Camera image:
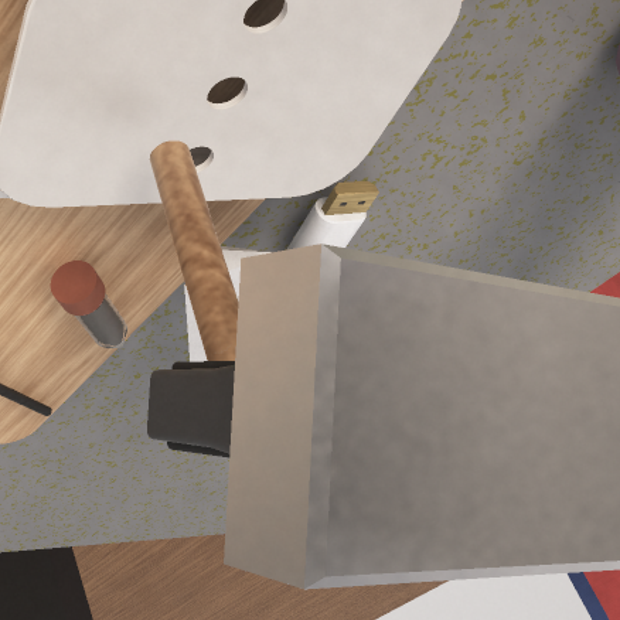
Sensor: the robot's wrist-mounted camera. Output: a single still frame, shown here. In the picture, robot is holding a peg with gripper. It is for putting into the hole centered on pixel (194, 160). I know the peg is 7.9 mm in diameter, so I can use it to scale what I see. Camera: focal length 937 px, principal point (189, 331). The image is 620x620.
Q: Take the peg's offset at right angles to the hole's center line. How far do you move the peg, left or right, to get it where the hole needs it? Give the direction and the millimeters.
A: 4 mm right

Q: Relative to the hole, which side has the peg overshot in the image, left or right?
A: Left

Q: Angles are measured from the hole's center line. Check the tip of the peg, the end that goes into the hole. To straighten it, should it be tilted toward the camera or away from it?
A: Toward the camera

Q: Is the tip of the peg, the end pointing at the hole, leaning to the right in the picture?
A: Yes

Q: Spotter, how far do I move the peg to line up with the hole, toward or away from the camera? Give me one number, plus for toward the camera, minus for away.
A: -19 mm

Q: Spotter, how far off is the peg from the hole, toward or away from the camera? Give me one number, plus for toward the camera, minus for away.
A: +19 mm
